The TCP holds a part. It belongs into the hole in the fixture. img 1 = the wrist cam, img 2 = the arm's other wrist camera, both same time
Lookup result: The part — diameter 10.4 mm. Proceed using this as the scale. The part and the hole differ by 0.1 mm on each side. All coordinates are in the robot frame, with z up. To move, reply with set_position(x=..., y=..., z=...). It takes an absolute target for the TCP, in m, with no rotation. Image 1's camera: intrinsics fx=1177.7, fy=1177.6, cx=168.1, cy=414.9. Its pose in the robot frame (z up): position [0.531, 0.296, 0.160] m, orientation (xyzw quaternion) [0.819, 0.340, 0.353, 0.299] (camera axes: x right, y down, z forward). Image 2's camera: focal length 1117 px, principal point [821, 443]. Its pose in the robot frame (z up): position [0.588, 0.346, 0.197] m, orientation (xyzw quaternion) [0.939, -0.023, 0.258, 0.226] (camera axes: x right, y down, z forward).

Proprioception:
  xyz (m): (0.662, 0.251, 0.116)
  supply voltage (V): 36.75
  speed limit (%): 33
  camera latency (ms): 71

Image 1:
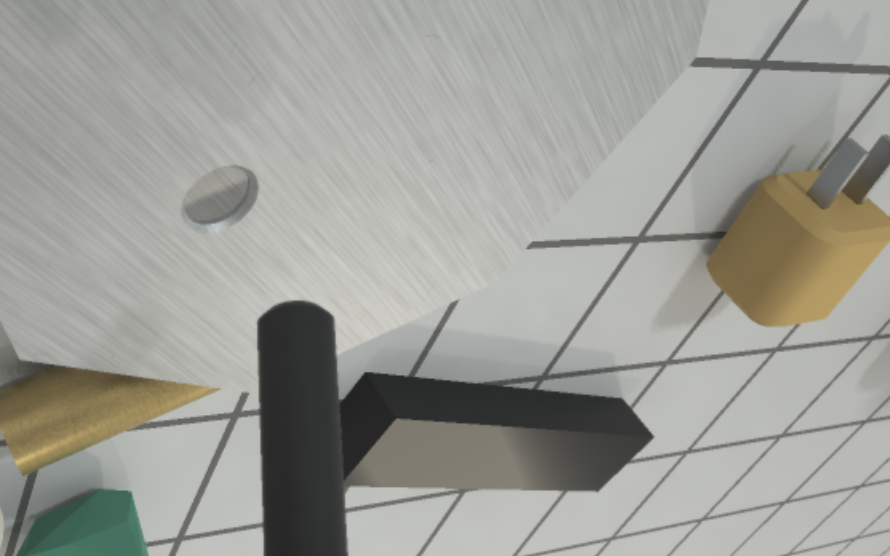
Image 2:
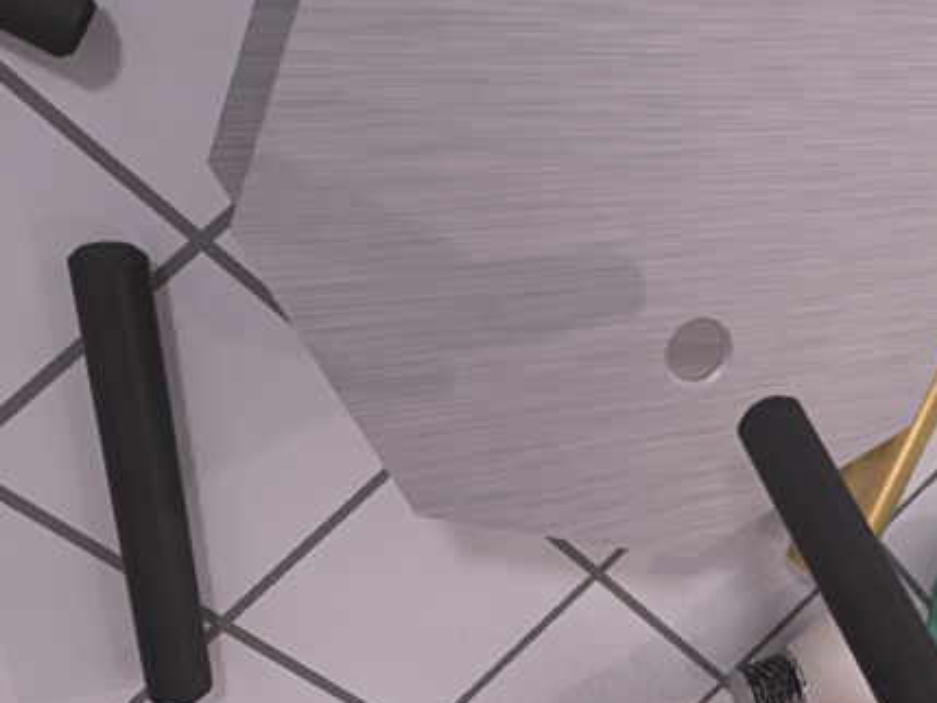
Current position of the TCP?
(0.662, 0.251, 0.116)
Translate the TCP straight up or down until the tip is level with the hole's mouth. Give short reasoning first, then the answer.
Now at (0.662, 0.251, 0.116)
Move by (0.000, 0.000, -0.025)
x: 0.662 + 0.000 = 0.662
y: 0.251 + 0.000 = 0.251
z: 0.116 - 0.025 = 0.091
Answer: set_position(x=0.662, y=0.251, z=0.091)
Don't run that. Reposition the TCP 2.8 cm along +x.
set_position(x=0.690, y=0.251, z=0.116)
